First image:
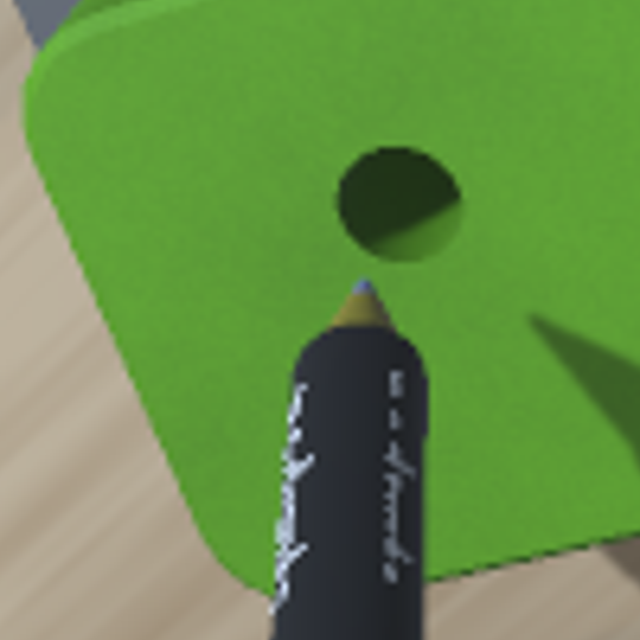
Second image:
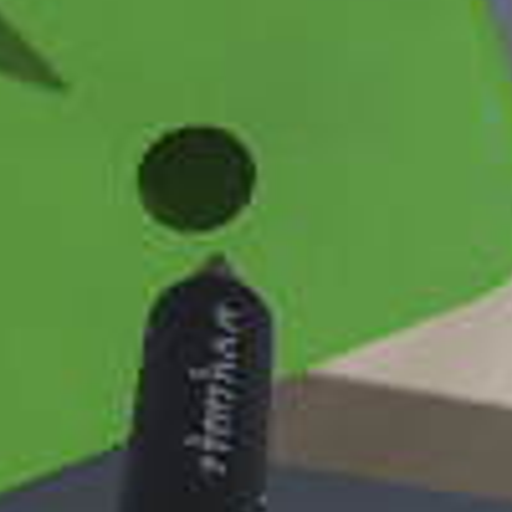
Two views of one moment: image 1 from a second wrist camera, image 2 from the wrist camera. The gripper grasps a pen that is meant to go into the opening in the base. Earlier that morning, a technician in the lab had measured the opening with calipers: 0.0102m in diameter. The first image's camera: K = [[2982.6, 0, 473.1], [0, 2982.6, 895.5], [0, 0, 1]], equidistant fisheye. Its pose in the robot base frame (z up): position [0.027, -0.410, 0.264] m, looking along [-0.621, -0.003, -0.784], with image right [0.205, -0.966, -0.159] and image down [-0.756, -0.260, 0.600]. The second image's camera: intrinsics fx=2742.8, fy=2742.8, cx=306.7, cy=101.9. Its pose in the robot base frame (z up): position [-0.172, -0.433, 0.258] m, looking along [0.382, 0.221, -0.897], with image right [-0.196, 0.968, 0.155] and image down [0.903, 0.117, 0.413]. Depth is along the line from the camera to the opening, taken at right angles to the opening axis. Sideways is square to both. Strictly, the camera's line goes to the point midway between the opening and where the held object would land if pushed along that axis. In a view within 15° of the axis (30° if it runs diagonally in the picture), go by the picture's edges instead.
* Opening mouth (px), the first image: [399, 205]
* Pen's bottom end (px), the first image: [364, 283]
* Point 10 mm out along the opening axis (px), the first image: [376, 258]
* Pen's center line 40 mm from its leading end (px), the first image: [349, 595]
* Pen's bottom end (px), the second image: [217, 257]
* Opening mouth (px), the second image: [196, 179]
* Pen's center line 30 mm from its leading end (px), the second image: [199, 433]
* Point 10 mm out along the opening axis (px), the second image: [210, 233]
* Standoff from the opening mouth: 0.0144 m
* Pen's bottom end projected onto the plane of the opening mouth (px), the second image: [195, 178]
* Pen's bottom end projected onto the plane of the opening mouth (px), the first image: [399, 206]

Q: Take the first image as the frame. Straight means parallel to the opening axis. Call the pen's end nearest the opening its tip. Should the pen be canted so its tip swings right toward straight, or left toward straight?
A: Right

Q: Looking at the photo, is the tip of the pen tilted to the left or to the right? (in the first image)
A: To the left.
